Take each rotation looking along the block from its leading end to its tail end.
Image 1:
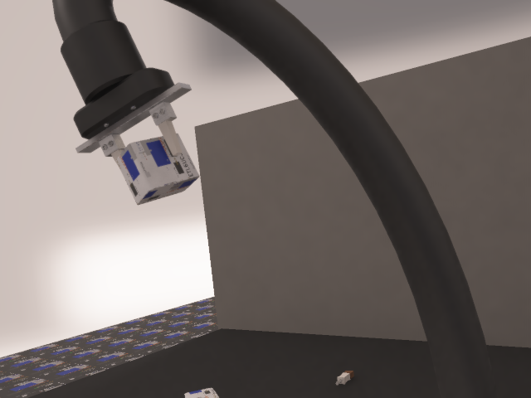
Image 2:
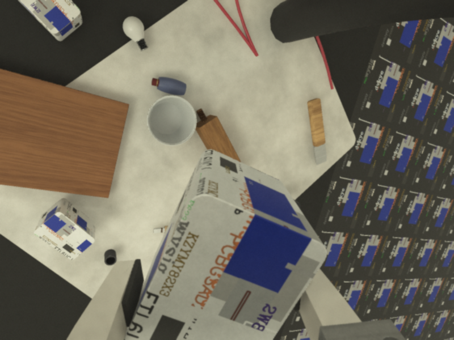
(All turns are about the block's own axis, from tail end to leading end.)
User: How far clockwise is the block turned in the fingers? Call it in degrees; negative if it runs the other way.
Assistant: -28

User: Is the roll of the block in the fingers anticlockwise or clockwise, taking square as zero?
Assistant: Anticlockwise
